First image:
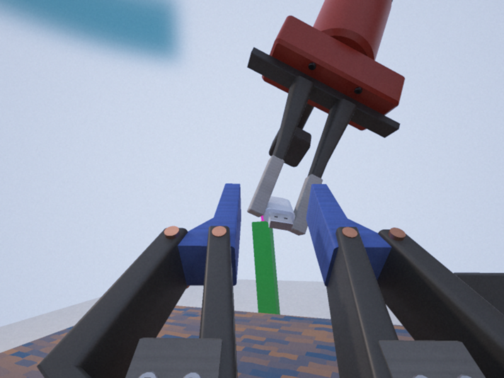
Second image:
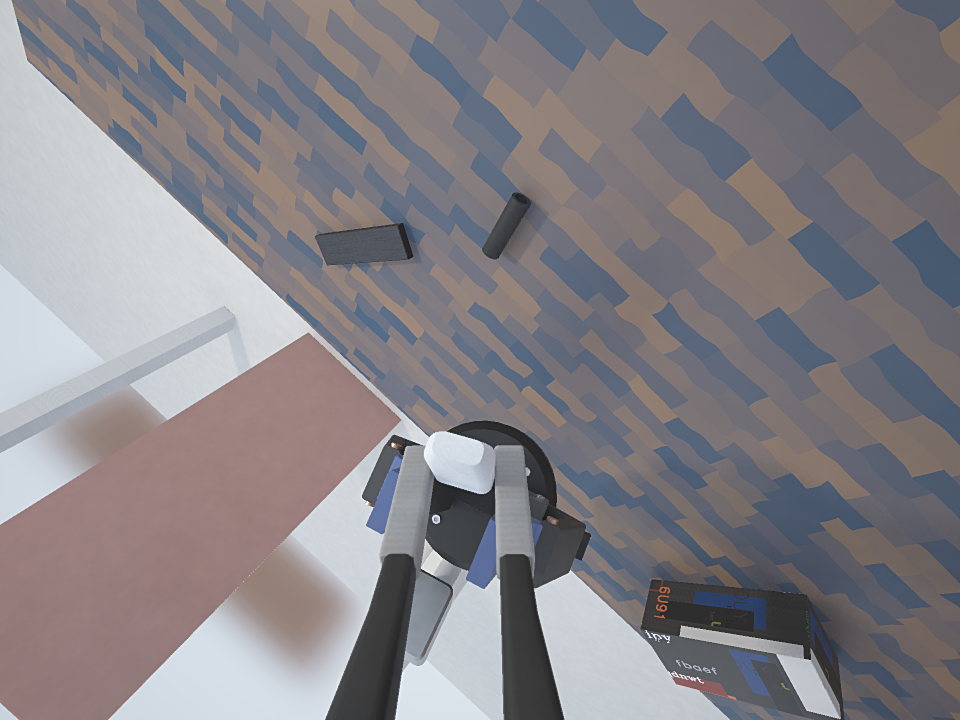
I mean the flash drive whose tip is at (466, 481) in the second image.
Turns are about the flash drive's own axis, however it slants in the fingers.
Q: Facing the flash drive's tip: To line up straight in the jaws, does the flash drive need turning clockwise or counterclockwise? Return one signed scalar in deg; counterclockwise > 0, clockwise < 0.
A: -16

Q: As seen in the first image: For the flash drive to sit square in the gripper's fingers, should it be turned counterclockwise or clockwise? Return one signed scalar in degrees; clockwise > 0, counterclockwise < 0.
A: 16
